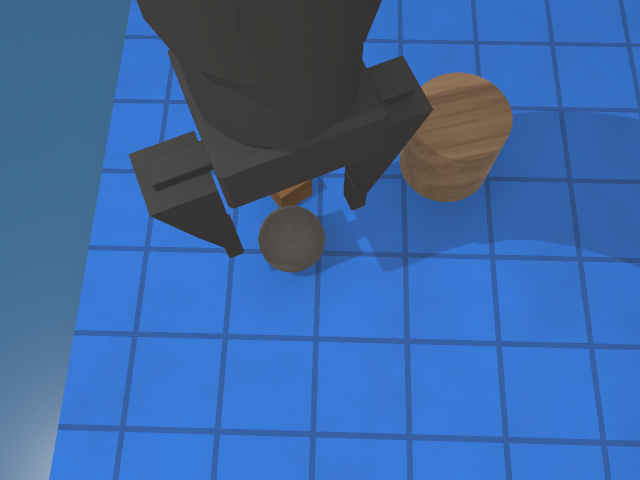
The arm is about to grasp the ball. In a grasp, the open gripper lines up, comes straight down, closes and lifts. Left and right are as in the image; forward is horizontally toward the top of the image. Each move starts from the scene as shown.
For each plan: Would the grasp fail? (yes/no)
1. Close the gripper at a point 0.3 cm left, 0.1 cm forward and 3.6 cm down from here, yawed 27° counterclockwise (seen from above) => no
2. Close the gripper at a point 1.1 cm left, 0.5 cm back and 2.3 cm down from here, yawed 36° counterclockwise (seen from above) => no
